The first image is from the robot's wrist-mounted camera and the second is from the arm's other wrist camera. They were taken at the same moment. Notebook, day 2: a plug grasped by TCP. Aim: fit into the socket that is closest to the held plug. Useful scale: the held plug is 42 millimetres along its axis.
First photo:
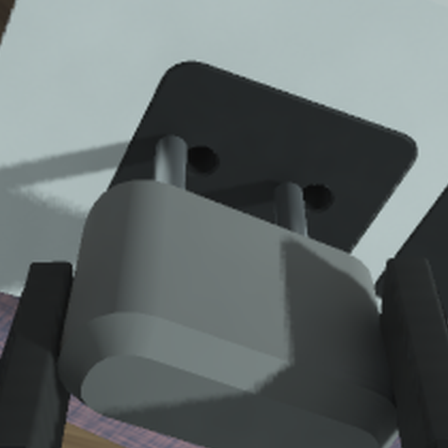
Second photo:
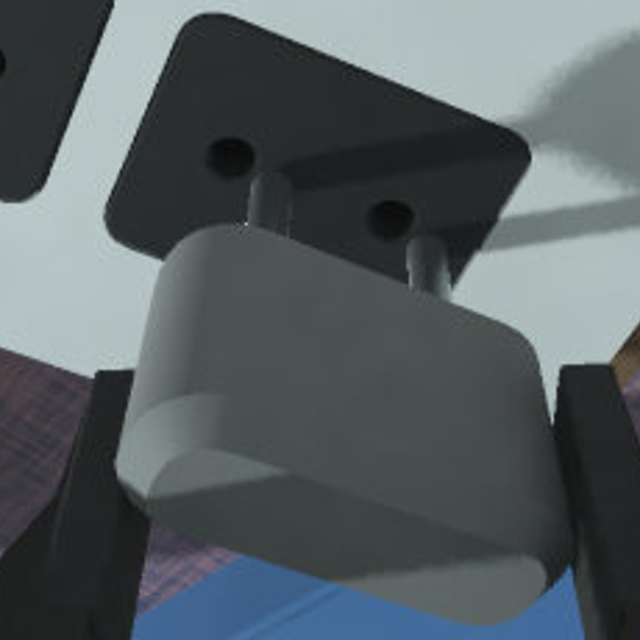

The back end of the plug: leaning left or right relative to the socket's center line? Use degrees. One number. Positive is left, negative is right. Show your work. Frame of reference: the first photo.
Tip at (230, 169)
30 mm back along its center line: (232, 331)
If it were straight, that would be at (241, 336)
The difference has a component of 7.9 px left
At about 8.57 px/mm, that's 7.9 / 8.57 = 0.9 mm
Its back end leans asin(0.9 / 30) = 2° that way, so its tip points right
So: 2
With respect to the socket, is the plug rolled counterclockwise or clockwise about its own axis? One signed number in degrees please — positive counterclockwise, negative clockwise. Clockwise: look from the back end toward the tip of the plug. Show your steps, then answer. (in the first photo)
Across its tip, its midline runs from (158, 140) to (299, 196)
Matched to the socket, that would run from (156, 143) to (301, 194)
So it's rolled about 3° clockwise
So: -3
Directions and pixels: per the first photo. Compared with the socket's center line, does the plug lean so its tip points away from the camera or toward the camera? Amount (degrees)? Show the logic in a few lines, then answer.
Tip at (230, 169)
30 mm back along its center line: (232, 331)
If it were straight, that would be at (241, 336)
The difference has a component of 5.1 px toward the camera
At about 5.76 px/mm, that's 5.1 / 5.76 = 0.9 mm
Its back end leans asin(0.9 / 30) = 2° that way, so its tip points away from the camera
So: Away, 2°
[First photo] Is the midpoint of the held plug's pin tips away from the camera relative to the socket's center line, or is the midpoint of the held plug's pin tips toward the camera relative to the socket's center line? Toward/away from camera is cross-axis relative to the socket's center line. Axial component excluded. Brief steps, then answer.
The first photo: tip at (230, 169), socket at (258, 180)
The second photo: tip at (350, 216), socket at (313, 191)
Let g be the gap along the axis, d the offset away from the first photo's camera, and s the offset to the right in the first photo
s ≈ -3.9 mm
In the first photo it looks -2.1 mm out along the axis: 0.66 g + 0.75 d + 0.02 s = -2.1
In the second photo it looks 2.4 mm out along the axis: 0.56 g - 0.81 d + 0.14 s = 2.4
Solving: g = 0.6 mm, d = -3.2 mm
So: Toward
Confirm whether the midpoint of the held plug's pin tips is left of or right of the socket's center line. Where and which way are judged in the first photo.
Left
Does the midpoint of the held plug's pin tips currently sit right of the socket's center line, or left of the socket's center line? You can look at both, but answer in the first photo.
Left
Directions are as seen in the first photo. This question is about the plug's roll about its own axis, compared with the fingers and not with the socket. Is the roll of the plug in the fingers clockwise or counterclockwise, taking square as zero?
Clockwise
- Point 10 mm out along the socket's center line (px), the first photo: (263, 228)
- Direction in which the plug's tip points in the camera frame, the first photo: [-0.01, -0.51, 0.86]
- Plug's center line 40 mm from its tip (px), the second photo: (352, 520)
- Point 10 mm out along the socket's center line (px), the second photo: (307, 246)
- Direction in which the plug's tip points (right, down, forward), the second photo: [-0.01, -0.51, 0.86]
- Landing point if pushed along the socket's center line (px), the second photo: (350, 213)
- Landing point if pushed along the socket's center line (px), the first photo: (230, 166)
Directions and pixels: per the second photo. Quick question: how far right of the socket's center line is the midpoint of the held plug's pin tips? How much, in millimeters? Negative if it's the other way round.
4.3
